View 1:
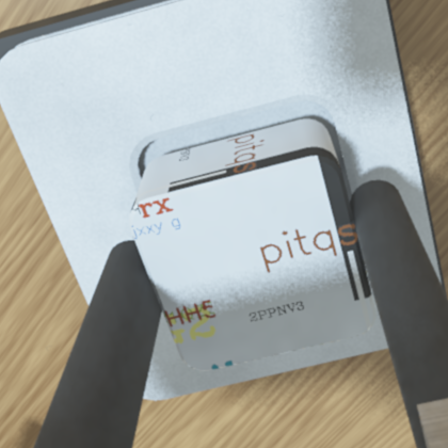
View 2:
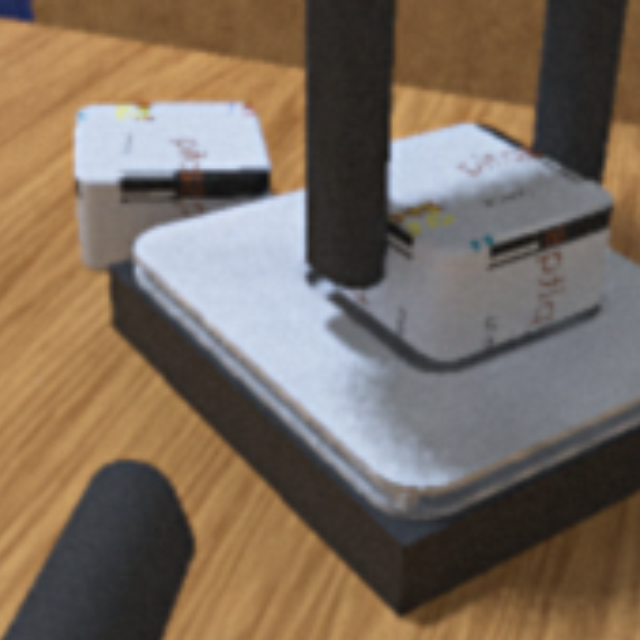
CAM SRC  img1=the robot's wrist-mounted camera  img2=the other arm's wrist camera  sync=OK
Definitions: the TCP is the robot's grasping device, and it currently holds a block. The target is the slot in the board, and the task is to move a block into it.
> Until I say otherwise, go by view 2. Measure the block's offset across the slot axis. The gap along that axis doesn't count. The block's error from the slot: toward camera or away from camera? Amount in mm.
Toward camera, 1.5 mm.
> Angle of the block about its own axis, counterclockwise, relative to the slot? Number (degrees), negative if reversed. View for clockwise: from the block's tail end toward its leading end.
0
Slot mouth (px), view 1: [254, 211]
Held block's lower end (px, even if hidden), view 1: [255, 219]
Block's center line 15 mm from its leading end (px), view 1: [256, 248]
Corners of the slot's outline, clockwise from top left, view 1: [128, 147], [328, 94], [370, 269], [189, 313]
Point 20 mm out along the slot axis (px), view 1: [255, 249]
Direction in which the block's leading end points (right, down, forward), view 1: [-0.02, -0.38, 0.93]
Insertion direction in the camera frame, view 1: [-0.02, -0.38, 0.92]
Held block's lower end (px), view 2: [457, 285]
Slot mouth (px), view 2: [452, 286]
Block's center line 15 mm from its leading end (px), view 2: [462, 226]
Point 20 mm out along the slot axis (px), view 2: [459, 207]
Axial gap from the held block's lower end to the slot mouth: 1.3 mm
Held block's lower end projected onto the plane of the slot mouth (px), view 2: [456, 290]
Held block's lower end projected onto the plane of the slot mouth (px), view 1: [255, 217]
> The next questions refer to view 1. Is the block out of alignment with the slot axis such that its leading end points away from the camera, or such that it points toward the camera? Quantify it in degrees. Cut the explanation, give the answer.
0°
